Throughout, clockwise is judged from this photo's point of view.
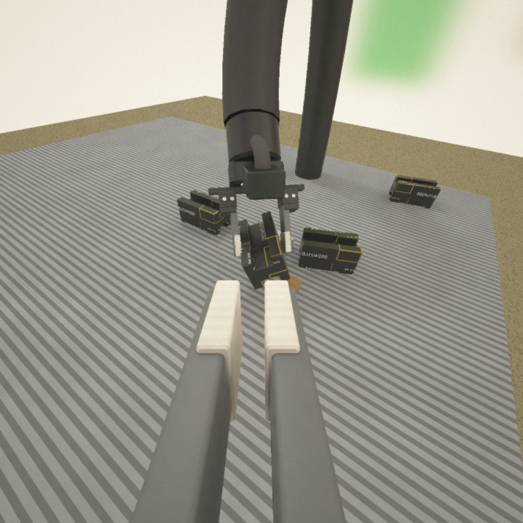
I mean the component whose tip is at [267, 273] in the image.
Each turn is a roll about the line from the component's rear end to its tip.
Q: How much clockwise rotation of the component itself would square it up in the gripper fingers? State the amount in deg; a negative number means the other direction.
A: 20
